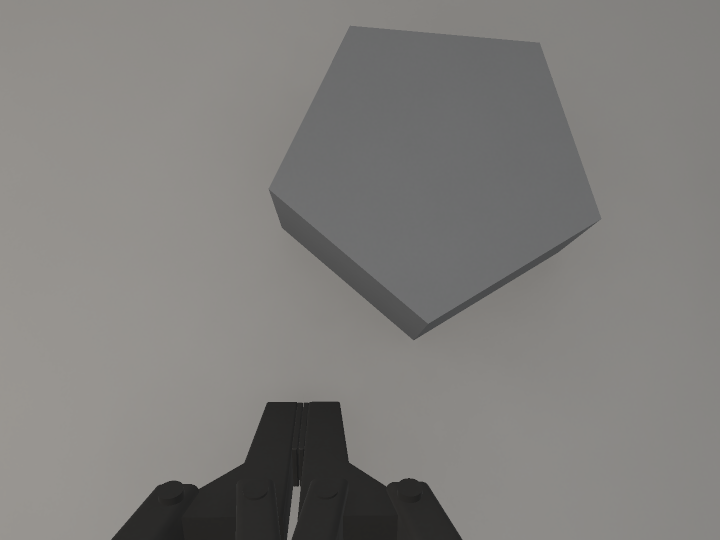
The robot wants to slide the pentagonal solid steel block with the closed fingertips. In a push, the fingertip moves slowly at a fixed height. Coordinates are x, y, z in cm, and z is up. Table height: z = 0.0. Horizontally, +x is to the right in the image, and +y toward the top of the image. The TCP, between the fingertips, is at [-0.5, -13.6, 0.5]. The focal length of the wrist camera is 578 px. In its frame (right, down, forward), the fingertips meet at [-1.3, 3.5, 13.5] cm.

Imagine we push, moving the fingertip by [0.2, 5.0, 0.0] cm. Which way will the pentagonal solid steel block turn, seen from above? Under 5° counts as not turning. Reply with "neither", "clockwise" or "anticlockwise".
clockwise

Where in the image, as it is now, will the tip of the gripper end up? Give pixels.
[318, 217]
